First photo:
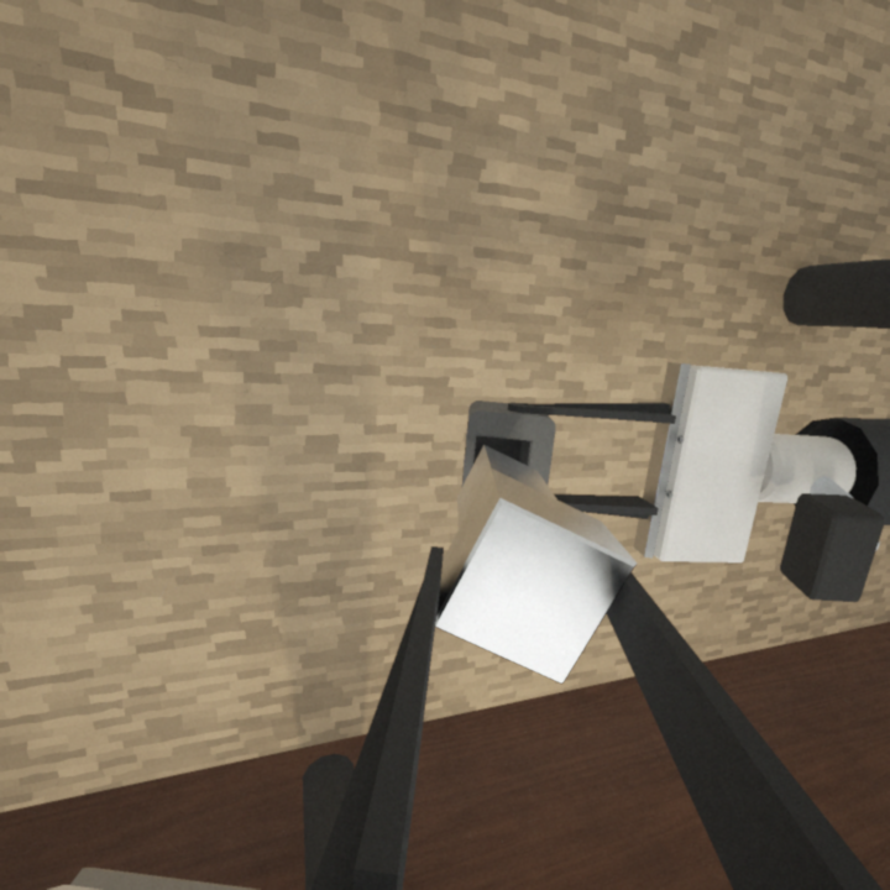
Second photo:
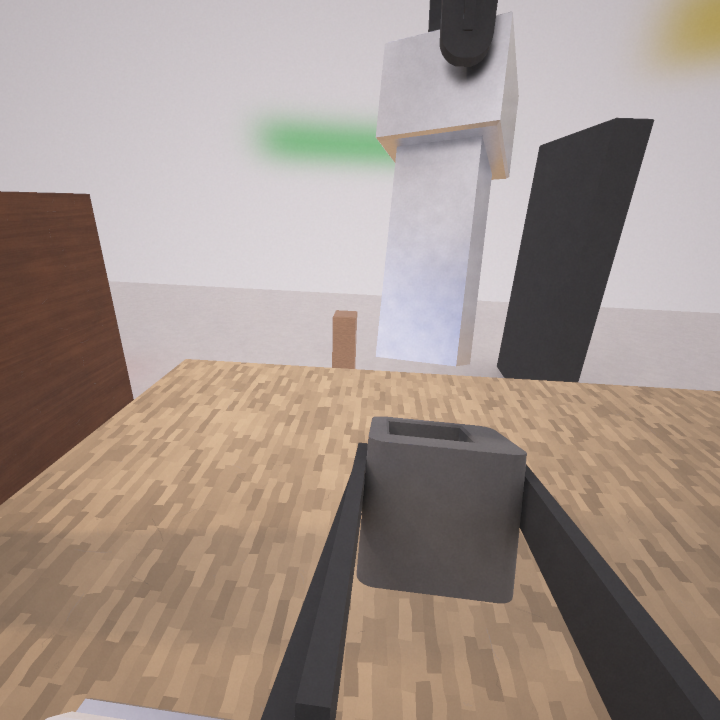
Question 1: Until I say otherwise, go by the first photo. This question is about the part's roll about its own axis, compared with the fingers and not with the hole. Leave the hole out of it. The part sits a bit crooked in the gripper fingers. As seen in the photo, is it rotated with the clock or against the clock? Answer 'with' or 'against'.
with
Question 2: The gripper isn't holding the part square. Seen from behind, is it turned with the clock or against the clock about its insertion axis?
It's turned with the clock.
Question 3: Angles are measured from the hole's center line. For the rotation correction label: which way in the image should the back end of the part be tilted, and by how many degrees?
Left, 2°
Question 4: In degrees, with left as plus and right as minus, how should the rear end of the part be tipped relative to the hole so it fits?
+2°
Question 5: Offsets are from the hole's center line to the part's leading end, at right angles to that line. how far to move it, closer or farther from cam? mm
closer, 2.2 mm
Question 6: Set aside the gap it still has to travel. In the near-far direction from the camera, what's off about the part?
It's too far from the camera.
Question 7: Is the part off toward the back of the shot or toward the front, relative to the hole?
Toward the back
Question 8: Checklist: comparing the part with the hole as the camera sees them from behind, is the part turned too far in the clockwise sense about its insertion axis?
Yes
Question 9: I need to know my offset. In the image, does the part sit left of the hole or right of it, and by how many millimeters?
Left of it, 3.9 mm
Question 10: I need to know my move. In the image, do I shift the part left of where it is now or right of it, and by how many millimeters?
Right of it, 3.9 mm
